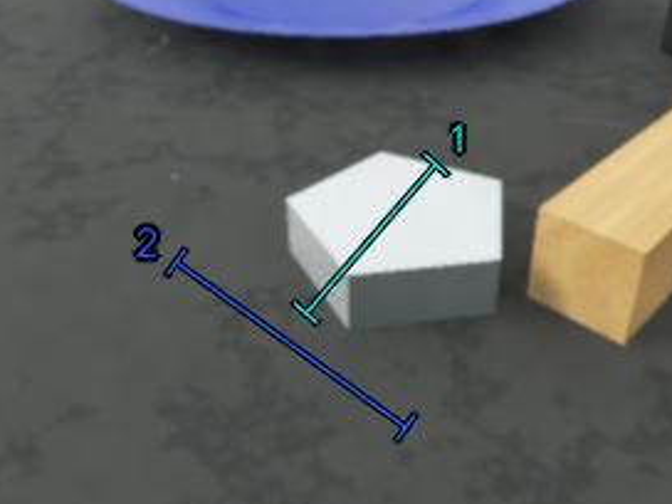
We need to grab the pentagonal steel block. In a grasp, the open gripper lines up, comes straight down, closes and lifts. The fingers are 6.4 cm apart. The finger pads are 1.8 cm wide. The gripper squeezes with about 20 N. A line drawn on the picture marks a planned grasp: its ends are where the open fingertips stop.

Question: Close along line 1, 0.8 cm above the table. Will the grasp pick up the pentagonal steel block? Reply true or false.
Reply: true
